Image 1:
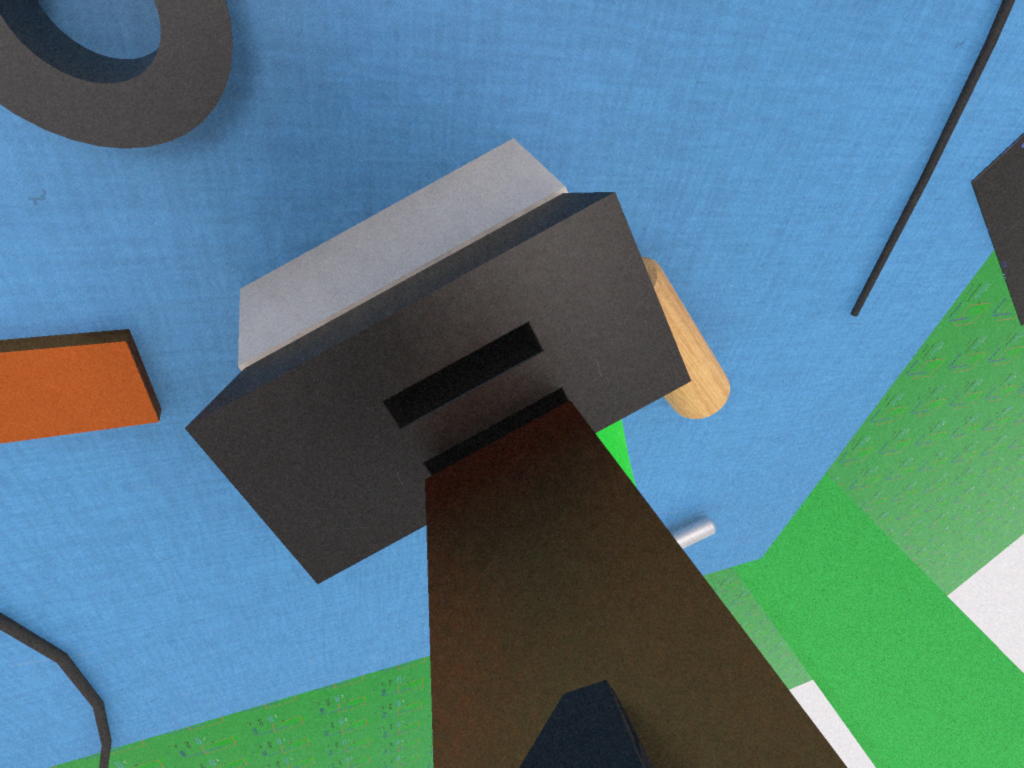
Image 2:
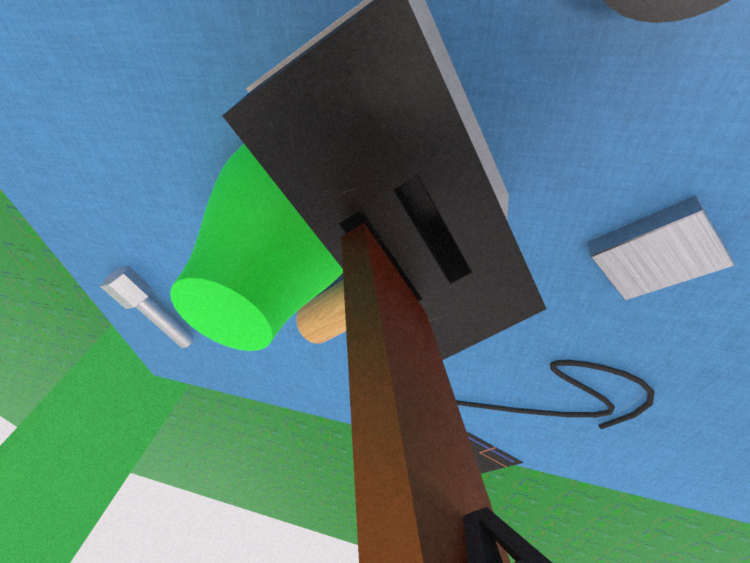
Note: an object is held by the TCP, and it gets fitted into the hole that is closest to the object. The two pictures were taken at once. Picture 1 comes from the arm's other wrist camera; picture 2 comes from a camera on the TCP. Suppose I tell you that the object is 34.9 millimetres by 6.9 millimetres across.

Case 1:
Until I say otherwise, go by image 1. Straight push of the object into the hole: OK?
Yes. It's lined up and straight, so slide it straight in.
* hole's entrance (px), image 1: (500, 438)
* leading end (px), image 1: (504, 452)
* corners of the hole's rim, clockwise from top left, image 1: (423, 463), (561, 388), (575, 413), (439, 487)
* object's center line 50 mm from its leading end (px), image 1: (564, 625)
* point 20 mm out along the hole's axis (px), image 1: (515, 482)
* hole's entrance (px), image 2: (383, 264)
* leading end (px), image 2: (387, 277)
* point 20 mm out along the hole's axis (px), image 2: (392, 305)
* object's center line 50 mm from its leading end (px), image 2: (423, 436)
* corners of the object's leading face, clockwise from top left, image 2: (340, 236), (363, 222), (426, 313), (406, 324)
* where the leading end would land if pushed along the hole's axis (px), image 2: (384, 264)
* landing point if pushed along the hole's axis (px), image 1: (499, 438)
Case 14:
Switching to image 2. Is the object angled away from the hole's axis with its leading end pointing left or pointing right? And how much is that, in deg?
0°
